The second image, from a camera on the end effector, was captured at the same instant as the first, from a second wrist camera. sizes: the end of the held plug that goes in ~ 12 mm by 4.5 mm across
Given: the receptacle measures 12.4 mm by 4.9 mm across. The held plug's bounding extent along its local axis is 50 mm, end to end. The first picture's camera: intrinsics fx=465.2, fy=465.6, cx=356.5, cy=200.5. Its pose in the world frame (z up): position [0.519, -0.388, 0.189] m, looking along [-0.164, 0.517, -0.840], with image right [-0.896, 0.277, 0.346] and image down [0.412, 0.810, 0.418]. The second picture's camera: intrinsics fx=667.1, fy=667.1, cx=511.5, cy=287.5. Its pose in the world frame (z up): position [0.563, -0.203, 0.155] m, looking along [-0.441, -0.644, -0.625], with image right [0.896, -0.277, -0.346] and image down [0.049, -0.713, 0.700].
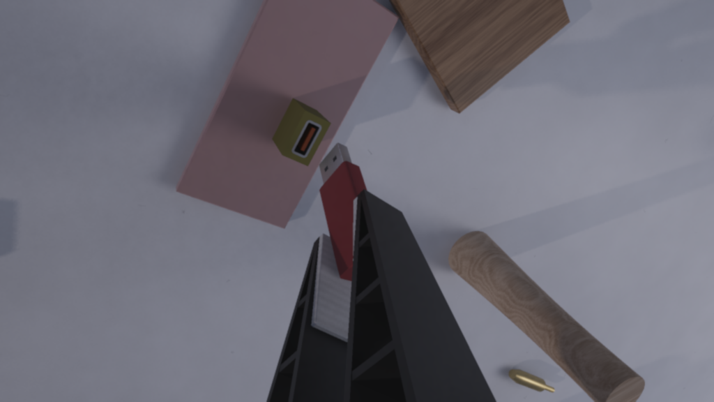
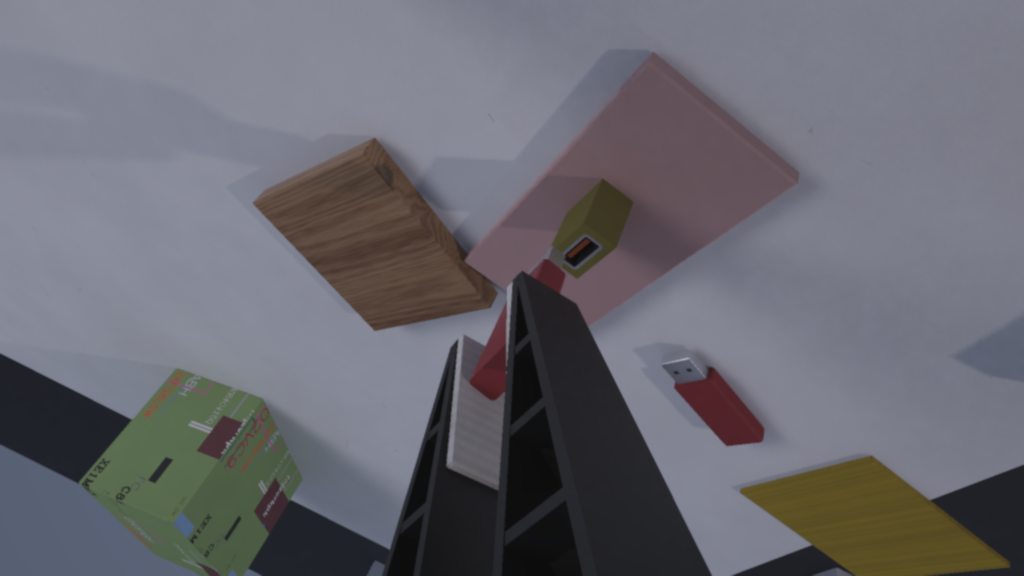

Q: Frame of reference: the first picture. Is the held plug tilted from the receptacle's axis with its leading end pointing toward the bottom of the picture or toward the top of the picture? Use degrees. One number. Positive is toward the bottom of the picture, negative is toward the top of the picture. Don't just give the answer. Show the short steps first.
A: Leading end at x=332, y=155
30 mm back along its center line: x=349, y=216
If it were straight, that would be at x=362, y=188
The difference has a component of 28.9 px toward the bottom of the picture
At about 2.84 px/mm, that's 28.9 / 2.84 = 10.2 mm
Its tail end leans asin(10.2 / 30) = 20° that way, so its leading end points toward the top of the picture
Answer: -20
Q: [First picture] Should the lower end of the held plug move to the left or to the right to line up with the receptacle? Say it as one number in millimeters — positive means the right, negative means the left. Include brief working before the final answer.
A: Leading end at x=332, y=155, receptacle at x=306, y=139
Gap along the axis ≈ 11.3 mm
Pushed straight in, it lands at x=323, y=145
Its miss has a component of 16.9 px to the right
Scale that way ≈ 2.56 px/mm
Offset = 16.9 / 2.56 = 6.6 mm
Answer: -6.6
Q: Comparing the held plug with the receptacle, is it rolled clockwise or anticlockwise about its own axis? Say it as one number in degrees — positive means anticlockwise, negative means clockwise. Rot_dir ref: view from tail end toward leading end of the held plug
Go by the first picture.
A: -1
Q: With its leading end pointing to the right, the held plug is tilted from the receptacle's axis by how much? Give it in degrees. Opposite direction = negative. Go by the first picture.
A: +7
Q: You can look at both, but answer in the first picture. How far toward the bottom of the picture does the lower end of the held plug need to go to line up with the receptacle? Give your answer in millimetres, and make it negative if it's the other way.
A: -3.4
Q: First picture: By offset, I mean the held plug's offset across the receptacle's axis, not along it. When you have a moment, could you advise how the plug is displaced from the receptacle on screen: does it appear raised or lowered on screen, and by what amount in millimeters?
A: Lowered, 3.4 mm
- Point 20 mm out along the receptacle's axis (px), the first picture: x=321, y=157
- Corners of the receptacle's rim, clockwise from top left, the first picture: x=308, y=122, x=319, y=127, x=304, y=155, x=293, y=151
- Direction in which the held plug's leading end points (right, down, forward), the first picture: [-0.21, -0.71, 0.67]
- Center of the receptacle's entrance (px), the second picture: x=580, y=252
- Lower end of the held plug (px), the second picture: x=545, y=265
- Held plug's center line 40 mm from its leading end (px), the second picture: x=513, y=345
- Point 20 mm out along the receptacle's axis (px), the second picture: x=558, y=303
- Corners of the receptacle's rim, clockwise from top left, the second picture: x=561, y=257, x=585, y=236, x=599, y=246, x=574, y=267
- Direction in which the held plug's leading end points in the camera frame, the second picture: [0.21, -0.46, 0.86]
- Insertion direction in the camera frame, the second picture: [0.35, -0.70, 0.63]
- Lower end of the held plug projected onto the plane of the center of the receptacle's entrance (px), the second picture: x=558, y=237
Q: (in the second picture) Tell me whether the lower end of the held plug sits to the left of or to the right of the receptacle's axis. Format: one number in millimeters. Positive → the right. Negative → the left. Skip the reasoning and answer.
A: -7.2
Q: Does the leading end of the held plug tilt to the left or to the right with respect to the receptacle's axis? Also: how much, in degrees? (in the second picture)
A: Left, 2°
